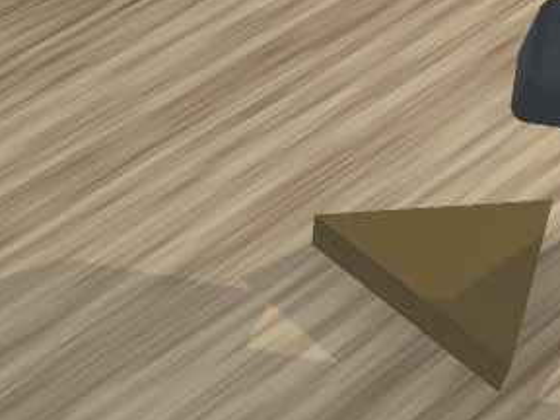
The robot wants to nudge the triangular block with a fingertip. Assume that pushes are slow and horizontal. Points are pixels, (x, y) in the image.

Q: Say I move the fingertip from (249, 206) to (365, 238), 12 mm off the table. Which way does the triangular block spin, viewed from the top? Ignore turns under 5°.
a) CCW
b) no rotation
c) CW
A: b
